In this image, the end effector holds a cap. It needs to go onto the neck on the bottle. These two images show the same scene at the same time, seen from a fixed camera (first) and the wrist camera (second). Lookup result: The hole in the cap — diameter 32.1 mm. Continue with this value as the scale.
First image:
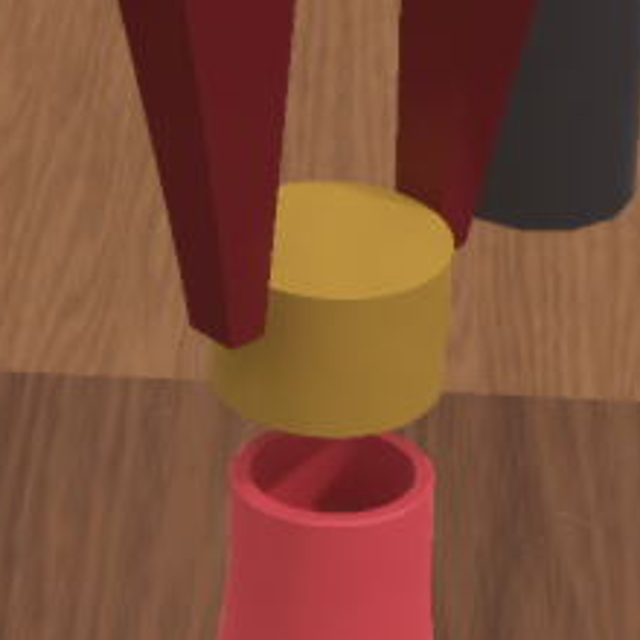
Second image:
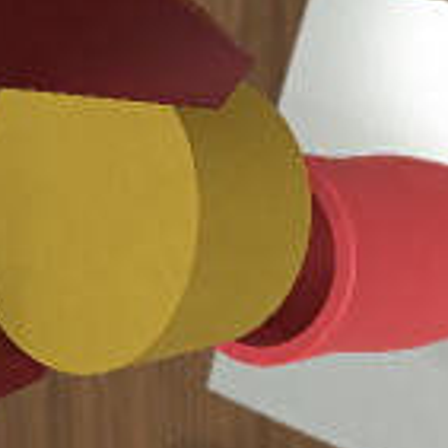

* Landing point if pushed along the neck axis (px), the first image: (323, 448)
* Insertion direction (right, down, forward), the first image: [-0.01, 0.85, 0.53]
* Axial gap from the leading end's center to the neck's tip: 12.7 mm
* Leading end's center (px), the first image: (325, 376)
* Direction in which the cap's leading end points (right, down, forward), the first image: [-0.03, 0.82, 0.56]
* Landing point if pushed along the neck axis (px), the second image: (245, 211)
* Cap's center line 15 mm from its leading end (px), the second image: (119, 209)
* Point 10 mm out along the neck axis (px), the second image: (215, 258)
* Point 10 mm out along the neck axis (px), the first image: (334, 413)
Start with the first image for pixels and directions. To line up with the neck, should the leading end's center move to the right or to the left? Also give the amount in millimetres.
Right, 1.5 mm
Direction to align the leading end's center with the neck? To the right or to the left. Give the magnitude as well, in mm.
Right, 1.5 mm
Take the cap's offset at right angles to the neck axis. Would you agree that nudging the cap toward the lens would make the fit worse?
No
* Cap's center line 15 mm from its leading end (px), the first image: (331, 291)
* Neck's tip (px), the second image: (256, 257)
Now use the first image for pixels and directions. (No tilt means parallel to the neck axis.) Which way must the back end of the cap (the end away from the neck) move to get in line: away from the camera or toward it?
Away from the camera
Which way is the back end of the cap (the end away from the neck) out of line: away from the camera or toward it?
Toward it
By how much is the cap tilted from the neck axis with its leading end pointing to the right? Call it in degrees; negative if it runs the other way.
-1
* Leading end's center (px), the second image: (192, 208)
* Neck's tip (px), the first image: (332, 470)
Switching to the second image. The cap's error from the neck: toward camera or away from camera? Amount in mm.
Away from camera, 1.9 mm.
